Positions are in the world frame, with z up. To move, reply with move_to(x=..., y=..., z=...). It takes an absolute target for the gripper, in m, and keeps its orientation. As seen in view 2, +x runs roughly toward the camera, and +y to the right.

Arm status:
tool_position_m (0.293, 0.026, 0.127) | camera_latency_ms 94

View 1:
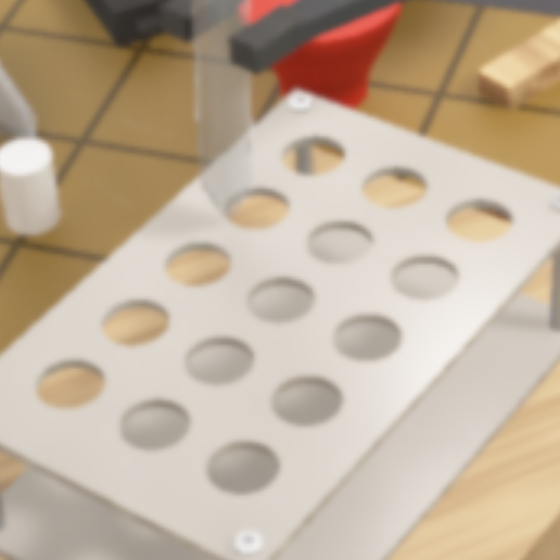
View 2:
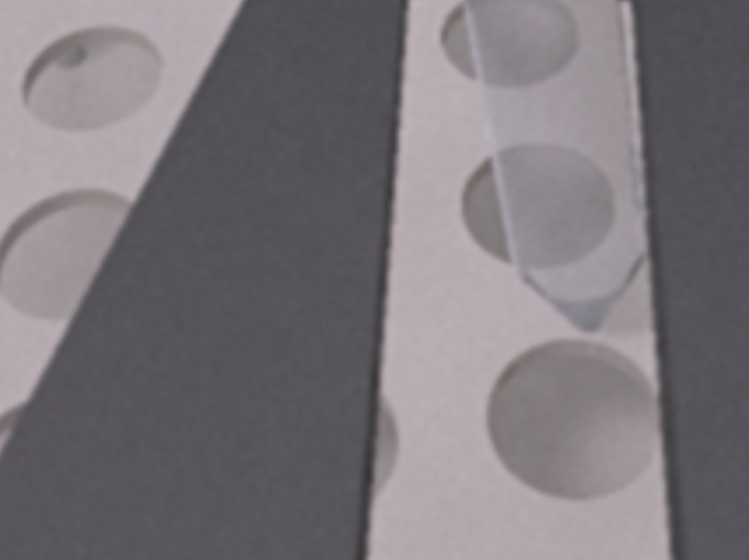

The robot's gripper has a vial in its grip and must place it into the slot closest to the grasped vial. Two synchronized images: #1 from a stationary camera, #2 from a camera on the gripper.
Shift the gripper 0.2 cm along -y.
move_to(x=0.293, y=0.024, z=0.127)
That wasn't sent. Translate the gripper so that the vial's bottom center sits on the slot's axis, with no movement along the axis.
move_to(x=0.301, y=0.023, z=0.127)
